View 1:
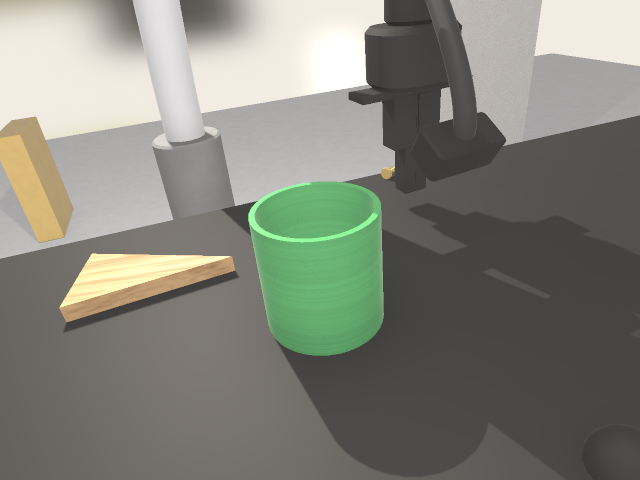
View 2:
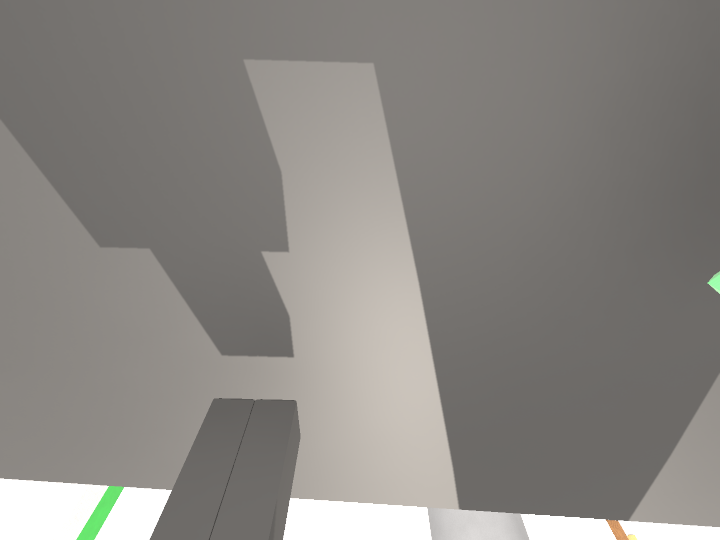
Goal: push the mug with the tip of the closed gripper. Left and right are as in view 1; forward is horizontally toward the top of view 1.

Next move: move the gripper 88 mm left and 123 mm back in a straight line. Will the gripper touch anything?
Yes
